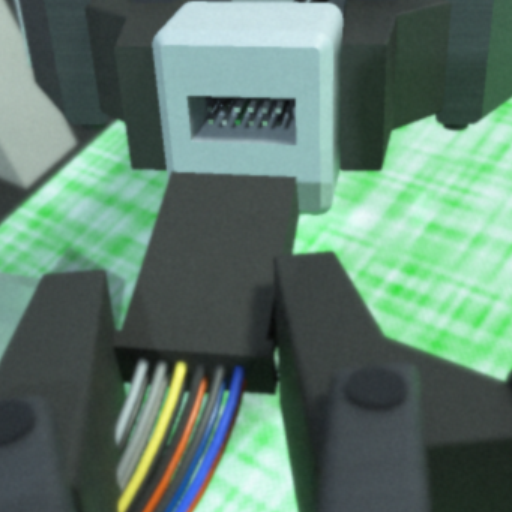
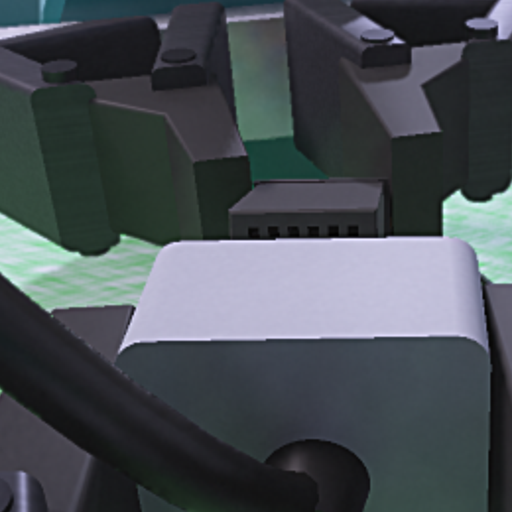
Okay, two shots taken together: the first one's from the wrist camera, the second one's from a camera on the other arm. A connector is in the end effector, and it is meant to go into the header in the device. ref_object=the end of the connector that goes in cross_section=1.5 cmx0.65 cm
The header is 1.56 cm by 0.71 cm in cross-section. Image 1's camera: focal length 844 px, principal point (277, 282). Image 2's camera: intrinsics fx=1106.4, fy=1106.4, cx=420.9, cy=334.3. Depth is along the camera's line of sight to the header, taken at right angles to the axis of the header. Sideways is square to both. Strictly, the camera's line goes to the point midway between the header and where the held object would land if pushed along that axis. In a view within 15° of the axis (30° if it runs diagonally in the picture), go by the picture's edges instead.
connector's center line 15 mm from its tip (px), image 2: (316, 219)
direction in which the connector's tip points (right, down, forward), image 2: [0.01, 0.25, -0.97]

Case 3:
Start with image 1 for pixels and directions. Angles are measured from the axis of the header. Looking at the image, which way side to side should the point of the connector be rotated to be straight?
Right

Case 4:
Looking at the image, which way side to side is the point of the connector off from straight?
Left

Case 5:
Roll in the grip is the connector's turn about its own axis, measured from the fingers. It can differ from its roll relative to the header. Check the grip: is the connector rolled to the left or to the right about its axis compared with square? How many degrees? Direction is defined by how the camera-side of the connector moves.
5° left
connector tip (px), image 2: (303, 241)
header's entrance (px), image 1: (242, 120)
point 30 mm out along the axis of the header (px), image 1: (191, 221)
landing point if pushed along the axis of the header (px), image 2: (283, 362)
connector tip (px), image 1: (236, 192)
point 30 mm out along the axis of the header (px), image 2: (343, 206)

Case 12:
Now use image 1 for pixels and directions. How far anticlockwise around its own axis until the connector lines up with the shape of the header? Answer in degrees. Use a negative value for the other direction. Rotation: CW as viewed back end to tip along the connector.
0
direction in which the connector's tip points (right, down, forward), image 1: [0.14, -0.77, 0.62]
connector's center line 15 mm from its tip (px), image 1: (213, 288)

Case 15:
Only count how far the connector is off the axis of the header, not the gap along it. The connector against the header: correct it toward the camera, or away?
away

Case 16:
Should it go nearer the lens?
No

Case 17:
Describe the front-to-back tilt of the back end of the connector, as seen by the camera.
Leaning away from the camera
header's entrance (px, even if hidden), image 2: (327, 361)
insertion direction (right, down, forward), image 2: [0.01, 0.53, -0.85]
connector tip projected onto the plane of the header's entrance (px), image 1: (267, 121)

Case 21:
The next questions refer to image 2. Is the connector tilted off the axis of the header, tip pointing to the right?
no

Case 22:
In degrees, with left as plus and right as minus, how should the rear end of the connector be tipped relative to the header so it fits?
+3°
